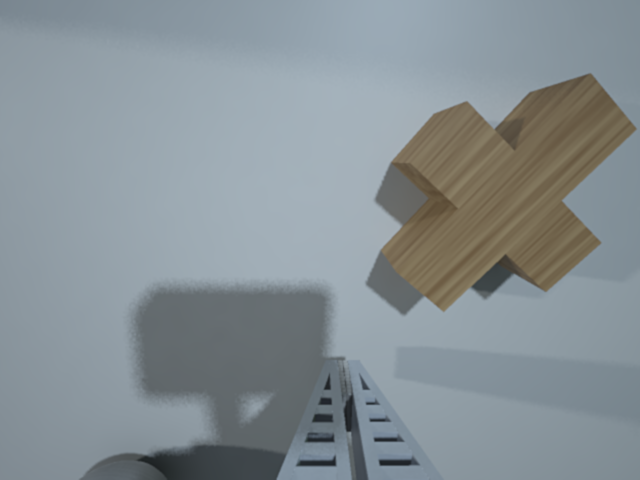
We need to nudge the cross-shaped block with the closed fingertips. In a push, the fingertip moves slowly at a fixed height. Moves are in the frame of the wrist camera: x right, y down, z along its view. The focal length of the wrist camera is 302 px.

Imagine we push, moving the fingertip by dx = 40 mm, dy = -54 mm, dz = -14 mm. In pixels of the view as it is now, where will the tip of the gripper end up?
(465, 231)

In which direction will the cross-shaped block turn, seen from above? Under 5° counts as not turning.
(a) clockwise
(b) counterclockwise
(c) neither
c
